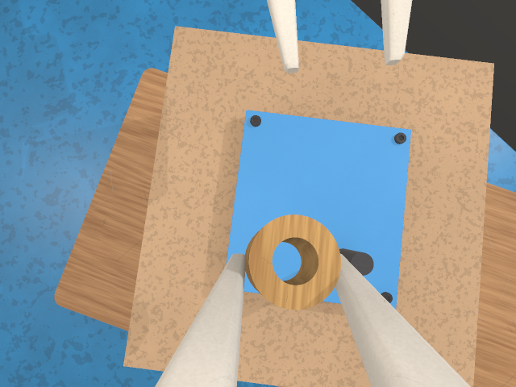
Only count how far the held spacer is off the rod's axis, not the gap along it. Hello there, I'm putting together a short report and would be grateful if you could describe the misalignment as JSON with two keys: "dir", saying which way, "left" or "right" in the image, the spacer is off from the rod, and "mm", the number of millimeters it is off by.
{"dir": "left", "mm": 33}
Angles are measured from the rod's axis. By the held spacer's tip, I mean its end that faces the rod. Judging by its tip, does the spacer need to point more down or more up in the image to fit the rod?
up
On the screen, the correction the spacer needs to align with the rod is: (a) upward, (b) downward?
(b) downward
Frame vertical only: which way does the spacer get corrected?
Toward the bottom
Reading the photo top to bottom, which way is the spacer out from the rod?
Toward the top
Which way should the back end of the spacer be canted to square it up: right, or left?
It should be canted left.
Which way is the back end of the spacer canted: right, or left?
It's canted right.
